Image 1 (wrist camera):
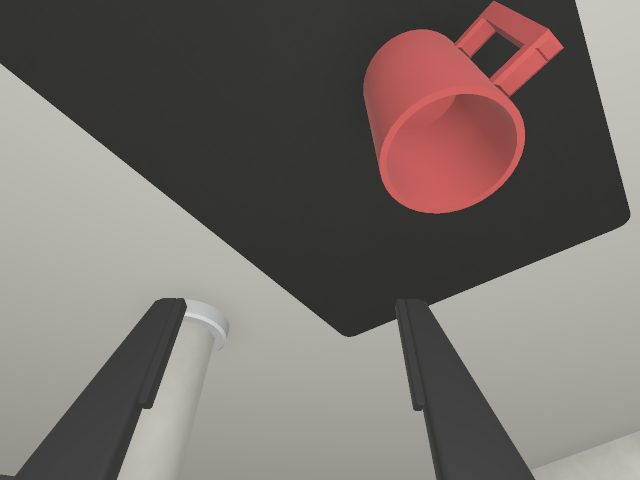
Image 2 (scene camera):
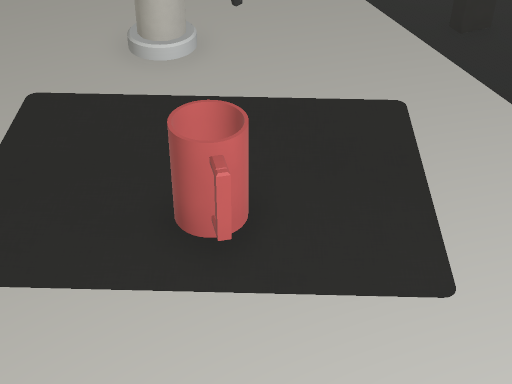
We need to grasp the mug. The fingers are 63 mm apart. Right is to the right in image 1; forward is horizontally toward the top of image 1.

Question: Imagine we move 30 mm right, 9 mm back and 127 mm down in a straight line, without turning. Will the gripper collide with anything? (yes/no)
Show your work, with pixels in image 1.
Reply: Path of the gripper's tip: (290, 302) to (358, 137)
Height above the table: 194 mm to 66 mm
Nothing is in the way.
Answer: no
